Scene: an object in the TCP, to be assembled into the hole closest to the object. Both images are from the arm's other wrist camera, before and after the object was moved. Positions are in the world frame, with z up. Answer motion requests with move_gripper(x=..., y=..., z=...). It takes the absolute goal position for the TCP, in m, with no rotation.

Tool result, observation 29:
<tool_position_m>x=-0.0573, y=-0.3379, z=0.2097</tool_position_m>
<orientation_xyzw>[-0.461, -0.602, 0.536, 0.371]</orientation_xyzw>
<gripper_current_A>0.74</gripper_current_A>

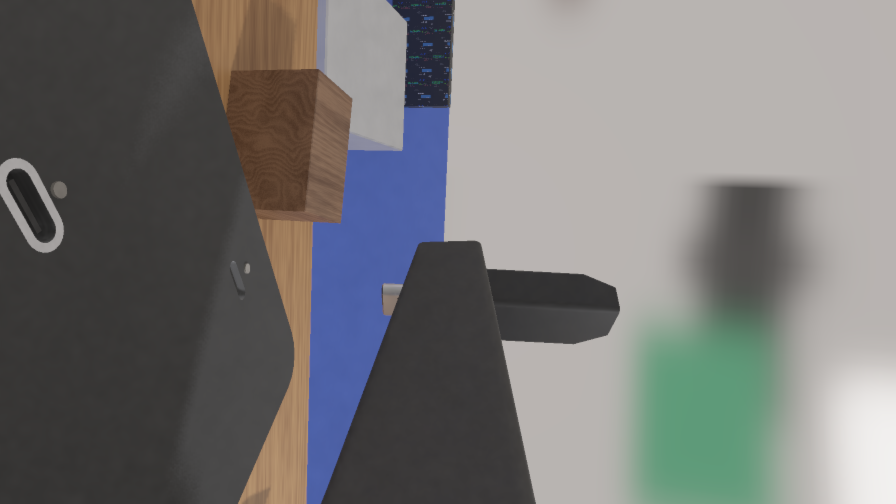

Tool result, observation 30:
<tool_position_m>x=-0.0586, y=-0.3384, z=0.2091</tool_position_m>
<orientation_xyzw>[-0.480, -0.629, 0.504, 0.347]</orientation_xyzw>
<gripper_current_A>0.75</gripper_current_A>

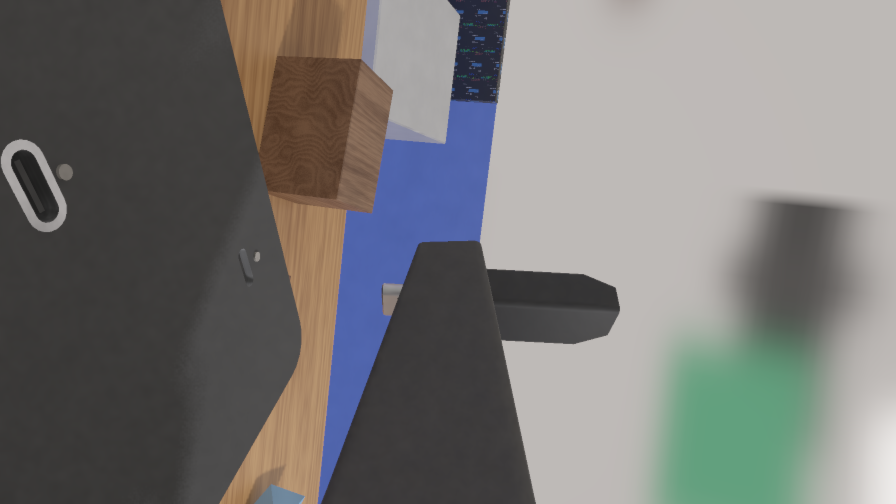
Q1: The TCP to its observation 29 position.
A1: move_gripper(x=-0.0573, y=-0.3379, z=0.2097)
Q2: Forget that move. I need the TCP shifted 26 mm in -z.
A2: move_gripper(x=-0.0586, y=-0.3384, z=0.1831)
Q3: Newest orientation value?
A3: [-0.480, -0.629, 0.504, 0.347]
